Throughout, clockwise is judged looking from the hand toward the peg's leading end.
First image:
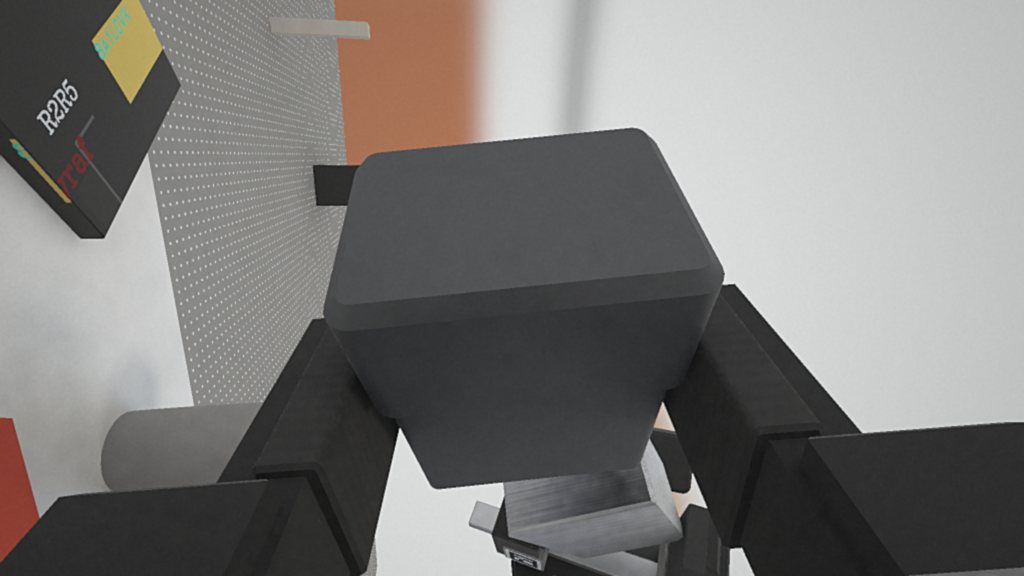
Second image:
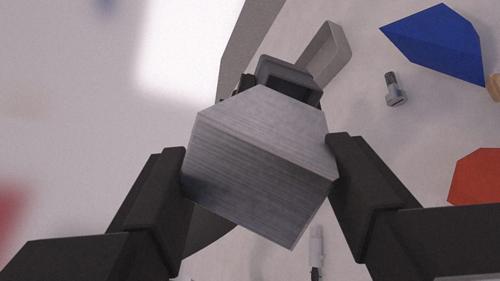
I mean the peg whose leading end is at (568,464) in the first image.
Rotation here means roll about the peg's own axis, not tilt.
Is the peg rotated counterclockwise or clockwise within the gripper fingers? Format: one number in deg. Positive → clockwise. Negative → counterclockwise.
26

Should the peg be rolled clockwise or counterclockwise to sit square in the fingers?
Counterclockwise
